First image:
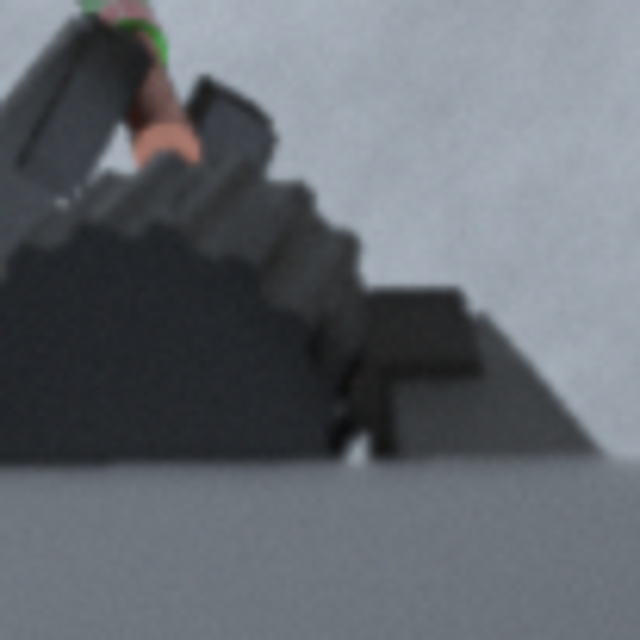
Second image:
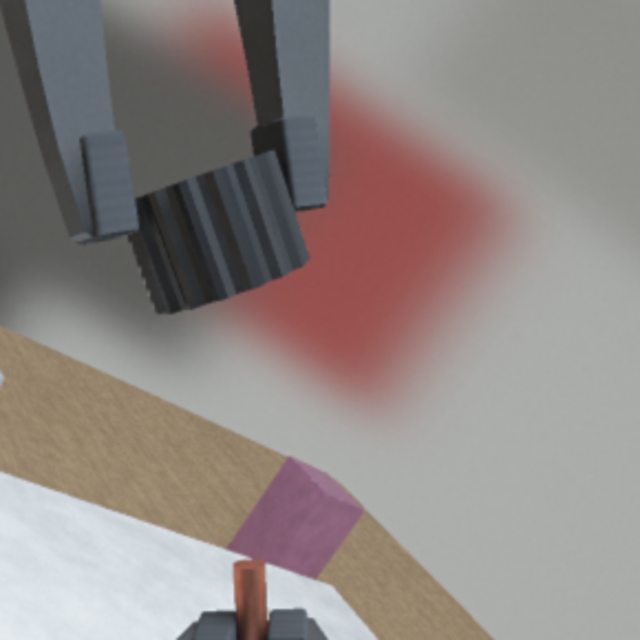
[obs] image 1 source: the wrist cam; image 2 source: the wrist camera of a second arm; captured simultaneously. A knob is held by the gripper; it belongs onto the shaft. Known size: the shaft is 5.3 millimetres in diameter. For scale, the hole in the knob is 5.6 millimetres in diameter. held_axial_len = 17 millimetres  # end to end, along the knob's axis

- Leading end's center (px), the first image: (203, 330)
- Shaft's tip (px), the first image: (166, 154)
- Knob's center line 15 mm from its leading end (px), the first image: (144, 408)
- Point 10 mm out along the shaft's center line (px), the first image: (177, 185)
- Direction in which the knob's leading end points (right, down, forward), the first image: [0.17, -0.25, 0.95]
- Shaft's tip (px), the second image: (248, 563)
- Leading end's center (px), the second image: (232, 284)
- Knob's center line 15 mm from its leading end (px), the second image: (199, 190)
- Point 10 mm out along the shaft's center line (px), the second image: (245, 502)
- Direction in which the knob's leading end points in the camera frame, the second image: [0.30, 0.85, 0.43]
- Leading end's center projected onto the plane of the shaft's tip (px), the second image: (244, 566)
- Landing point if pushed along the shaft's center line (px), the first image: (151, 164)
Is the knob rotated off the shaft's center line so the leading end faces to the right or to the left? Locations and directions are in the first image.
Right
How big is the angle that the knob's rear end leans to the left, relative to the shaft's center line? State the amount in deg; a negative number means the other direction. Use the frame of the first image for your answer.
19
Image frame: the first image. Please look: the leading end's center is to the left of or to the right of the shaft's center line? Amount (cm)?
Left, 0.12 cm
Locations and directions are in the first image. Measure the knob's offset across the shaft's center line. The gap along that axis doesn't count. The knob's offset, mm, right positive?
-1.2 mm
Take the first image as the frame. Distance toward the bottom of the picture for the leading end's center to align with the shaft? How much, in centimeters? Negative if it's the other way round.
-0.08
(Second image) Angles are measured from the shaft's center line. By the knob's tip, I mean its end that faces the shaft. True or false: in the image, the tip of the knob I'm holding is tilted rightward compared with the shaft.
True
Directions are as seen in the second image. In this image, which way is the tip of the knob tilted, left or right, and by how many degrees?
Right, 17 degrees
